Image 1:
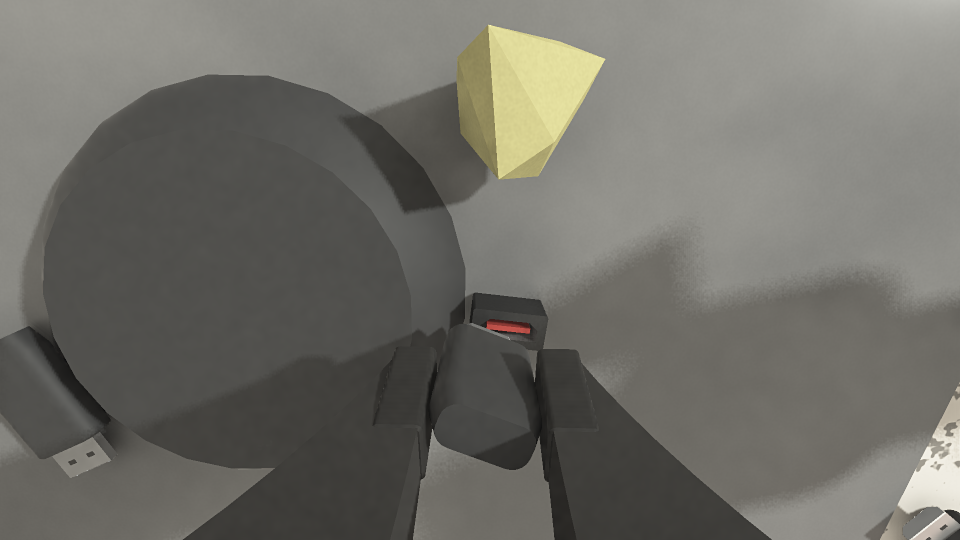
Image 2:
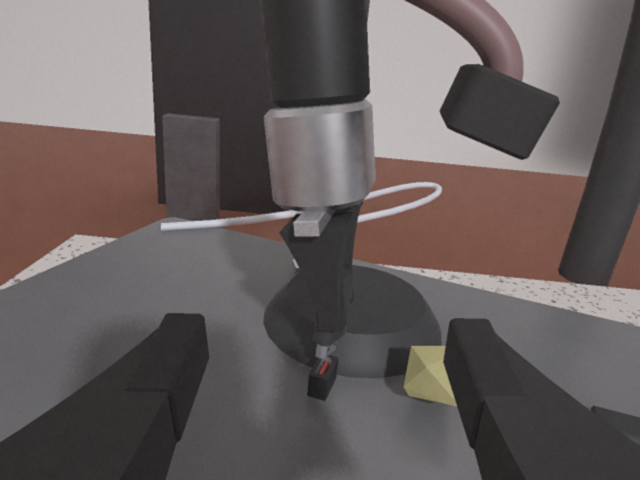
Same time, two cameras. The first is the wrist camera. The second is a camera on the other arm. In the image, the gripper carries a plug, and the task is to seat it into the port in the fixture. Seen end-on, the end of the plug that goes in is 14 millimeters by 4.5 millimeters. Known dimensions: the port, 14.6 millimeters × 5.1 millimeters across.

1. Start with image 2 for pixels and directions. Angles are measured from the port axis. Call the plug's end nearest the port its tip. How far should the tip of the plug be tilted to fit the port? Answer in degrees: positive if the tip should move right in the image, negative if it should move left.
+2.6°
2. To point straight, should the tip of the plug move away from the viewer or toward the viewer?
away
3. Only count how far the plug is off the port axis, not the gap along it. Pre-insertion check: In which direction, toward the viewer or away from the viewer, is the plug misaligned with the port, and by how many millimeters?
Away from the viewer, 5.7 mm
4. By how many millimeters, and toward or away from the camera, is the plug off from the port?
5.7 mm away from the camera.
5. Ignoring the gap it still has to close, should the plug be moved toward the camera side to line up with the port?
Yes
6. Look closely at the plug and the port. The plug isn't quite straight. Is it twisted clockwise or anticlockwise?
clockwise
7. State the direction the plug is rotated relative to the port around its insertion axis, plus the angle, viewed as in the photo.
clockwise, 14.4°
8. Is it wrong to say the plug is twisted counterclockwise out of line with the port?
Yes
